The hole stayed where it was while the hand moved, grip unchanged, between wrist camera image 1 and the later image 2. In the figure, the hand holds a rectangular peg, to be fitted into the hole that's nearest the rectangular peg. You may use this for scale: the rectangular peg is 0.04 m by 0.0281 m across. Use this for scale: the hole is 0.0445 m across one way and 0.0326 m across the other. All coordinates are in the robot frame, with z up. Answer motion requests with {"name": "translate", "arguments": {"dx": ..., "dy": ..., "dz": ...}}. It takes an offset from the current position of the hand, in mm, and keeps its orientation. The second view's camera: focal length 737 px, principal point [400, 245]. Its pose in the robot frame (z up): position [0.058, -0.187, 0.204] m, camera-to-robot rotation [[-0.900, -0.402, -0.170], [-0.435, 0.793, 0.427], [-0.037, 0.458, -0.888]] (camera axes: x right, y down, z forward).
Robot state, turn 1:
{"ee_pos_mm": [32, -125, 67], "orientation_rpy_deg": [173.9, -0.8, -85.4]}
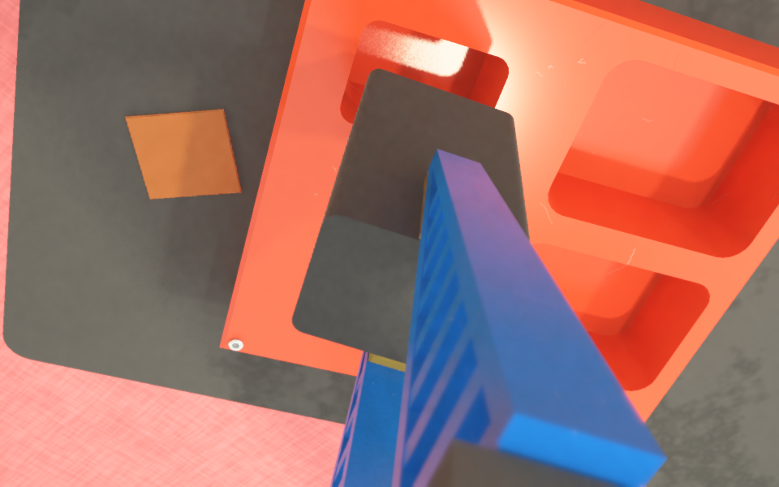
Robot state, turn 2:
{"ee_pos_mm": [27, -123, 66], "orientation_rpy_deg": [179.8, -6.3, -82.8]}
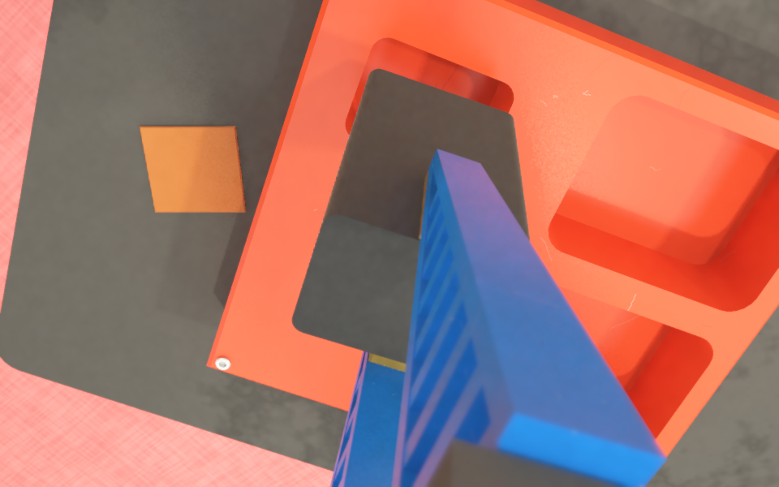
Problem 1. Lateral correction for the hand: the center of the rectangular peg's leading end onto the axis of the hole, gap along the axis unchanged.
{"name": "translate", "arguments": {"dx": 0, "dy": 0, "dz": 0}}
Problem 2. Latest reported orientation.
[179.8, -6.3, -82.8]
